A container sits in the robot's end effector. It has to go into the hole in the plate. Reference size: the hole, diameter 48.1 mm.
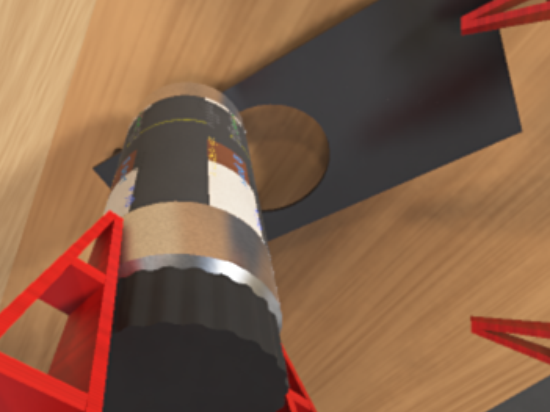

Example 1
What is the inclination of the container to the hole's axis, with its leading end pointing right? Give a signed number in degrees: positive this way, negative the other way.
-1

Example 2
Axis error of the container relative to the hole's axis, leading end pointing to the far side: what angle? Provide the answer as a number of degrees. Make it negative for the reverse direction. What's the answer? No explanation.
-1

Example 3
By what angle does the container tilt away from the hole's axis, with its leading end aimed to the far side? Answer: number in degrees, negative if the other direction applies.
-1

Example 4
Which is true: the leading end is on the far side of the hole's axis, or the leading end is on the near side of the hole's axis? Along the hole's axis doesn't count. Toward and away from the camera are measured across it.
near side

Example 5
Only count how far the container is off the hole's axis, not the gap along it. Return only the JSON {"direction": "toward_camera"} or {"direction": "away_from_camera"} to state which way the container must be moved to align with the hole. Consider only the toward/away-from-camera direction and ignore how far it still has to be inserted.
{"direction": "away_from_camera"}

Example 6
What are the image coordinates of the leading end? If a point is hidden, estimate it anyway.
[186, 135]

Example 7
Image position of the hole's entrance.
[266, 163]

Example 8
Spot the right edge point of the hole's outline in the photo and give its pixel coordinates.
[329, 158]

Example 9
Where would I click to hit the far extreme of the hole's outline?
[266, 212]

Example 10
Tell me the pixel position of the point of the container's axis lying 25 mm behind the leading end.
[185, 171]

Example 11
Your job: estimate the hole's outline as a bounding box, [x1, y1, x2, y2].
[204, 104, 329, 212]

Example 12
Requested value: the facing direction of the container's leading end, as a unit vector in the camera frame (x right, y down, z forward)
[0.02, -0.58, 0.81]

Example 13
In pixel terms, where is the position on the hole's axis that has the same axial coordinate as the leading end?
[266, 164]

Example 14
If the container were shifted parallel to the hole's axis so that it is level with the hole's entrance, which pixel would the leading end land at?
[186, 134]

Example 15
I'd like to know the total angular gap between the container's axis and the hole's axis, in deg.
1
